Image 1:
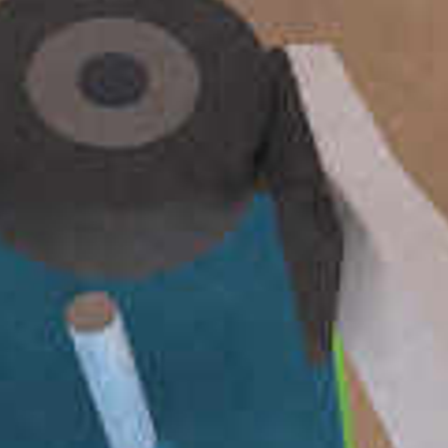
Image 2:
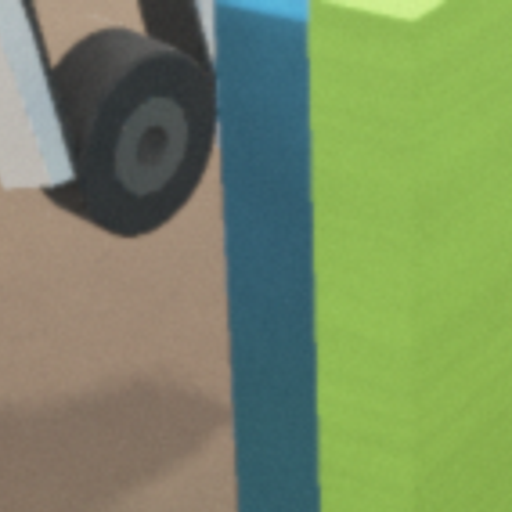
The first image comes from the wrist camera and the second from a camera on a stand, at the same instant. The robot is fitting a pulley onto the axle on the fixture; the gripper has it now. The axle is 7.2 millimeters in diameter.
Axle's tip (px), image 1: [91, 313]
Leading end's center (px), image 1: [110, 155]
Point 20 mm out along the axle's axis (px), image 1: [62, 222]
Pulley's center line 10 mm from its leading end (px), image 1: [112, 101]
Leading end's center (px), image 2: [152, 146]
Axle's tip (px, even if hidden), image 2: [271, 196]
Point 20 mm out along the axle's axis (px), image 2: [178, 173]
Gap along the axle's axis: 31.3 mm
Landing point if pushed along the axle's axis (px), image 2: [294, 181]
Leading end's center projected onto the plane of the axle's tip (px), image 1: [150, 306]
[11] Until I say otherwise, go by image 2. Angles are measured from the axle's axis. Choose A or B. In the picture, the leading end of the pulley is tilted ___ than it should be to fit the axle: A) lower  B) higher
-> A
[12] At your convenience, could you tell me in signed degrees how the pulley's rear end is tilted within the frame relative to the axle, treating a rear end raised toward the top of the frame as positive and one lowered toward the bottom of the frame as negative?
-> +9.1°
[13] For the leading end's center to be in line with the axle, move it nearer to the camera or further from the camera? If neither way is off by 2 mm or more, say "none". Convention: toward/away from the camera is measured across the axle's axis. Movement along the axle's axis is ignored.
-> Nearer
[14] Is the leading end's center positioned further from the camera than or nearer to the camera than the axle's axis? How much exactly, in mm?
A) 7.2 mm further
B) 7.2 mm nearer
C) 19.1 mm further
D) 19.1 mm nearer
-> A
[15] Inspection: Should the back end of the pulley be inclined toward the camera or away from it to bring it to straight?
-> The back end should be inclined 7.9° toward the camera.
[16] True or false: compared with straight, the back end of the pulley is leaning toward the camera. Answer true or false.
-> false
